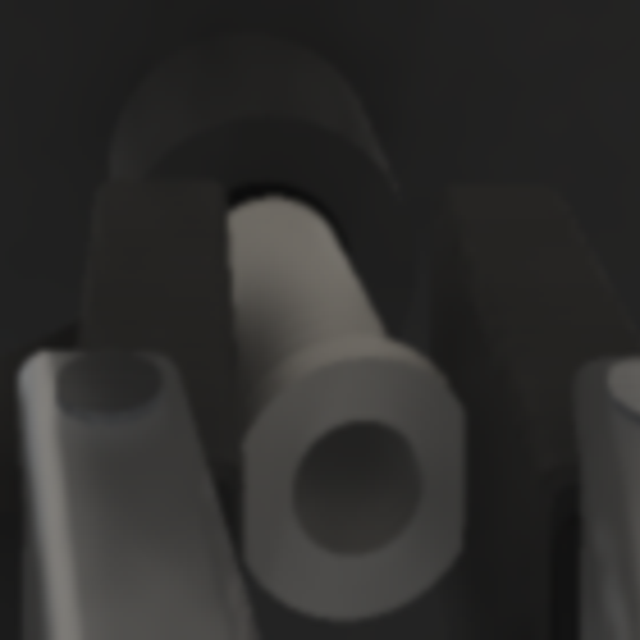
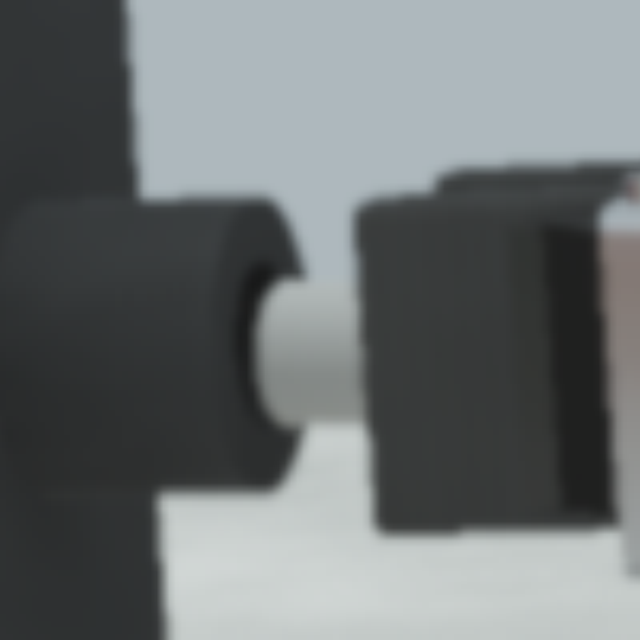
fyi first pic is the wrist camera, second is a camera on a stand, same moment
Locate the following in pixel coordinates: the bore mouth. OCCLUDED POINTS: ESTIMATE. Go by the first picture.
[264, 269]
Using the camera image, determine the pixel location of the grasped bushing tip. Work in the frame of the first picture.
[267, 273]
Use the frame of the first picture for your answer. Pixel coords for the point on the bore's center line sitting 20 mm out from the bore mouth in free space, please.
[304, 462]
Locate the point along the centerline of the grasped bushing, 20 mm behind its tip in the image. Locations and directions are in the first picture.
[348, 465]
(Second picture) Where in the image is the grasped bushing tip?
[288, 352]
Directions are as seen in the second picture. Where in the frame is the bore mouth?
[263, 344]
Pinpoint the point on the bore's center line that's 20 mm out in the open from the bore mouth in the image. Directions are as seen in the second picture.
[550, 338]
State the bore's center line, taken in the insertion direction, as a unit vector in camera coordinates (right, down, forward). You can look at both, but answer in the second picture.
[-0.91, 0.03, 0.41]
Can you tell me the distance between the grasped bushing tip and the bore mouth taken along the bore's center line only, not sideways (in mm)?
2 mm
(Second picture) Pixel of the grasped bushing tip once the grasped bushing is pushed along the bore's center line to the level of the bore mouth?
[264, 353]
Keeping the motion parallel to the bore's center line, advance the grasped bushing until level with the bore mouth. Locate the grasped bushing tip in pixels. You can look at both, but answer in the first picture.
[265, 260]
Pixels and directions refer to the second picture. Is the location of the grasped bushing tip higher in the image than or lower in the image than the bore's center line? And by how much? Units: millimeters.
Lower, 1 mm
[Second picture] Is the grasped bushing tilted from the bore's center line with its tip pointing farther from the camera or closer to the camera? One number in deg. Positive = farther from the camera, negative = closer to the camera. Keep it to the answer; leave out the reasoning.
5.6
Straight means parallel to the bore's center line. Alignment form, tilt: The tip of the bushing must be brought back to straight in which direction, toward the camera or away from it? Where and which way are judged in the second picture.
The tip must be brought back 5.6° toward the camera.
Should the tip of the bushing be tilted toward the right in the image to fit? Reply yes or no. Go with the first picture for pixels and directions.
yes
